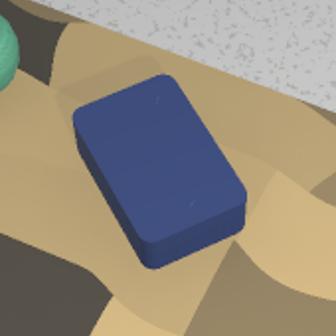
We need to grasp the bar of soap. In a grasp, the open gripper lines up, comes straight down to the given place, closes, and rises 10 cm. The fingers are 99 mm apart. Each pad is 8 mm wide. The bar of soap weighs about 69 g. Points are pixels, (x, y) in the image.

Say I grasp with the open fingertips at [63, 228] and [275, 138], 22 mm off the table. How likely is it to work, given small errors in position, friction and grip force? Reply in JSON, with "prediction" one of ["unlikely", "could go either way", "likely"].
{"prediction": "could go either way"}
